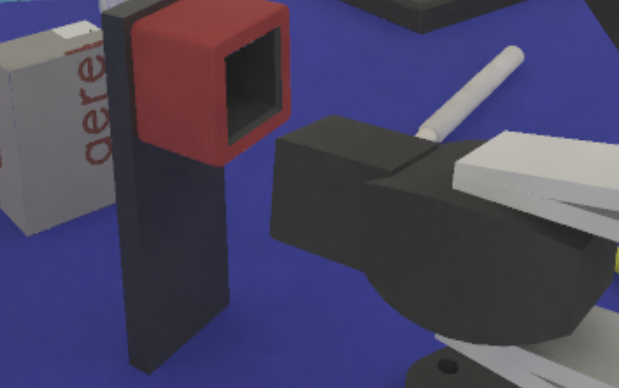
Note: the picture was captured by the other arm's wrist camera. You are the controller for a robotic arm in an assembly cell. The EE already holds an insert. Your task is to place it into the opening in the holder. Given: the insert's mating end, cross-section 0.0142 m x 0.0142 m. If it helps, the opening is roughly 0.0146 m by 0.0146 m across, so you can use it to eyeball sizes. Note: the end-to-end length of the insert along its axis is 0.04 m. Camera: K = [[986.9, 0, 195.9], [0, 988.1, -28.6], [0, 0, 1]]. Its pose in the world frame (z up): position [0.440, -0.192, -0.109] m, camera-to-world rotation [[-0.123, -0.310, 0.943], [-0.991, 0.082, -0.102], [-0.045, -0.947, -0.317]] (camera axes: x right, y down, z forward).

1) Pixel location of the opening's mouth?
(255, 84)

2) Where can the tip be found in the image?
(299, 173)

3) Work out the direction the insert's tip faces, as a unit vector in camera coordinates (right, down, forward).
[-0.79, -0.15, 0.60]

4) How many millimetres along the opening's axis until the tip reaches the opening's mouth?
22 mm

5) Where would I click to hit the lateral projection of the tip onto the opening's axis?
(373, 118)

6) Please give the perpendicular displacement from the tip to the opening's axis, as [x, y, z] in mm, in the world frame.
[15.0, -15.1, -0.6]

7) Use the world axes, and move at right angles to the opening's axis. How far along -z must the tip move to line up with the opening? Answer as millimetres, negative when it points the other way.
1

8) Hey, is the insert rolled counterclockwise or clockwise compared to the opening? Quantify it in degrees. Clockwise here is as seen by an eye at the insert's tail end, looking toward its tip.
10° clockwise

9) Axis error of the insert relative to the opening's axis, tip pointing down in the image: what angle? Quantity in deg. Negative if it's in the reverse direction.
1

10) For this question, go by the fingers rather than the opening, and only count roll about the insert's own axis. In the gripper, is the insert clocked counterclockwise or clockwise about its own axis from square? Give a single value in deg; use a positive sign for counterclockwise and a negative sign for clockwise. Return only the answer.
0

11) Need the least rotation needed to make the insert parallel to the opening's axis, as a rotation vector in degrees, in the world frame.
[1, -1, 0]

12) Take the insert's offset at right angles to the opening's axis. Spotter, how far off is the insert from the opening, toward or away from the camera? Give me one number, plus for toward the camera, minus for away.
+18 mm

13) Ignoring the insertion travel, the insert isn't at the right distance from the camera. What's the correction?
Move it farther from the camera.

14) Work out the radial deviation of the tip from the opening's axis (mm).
21
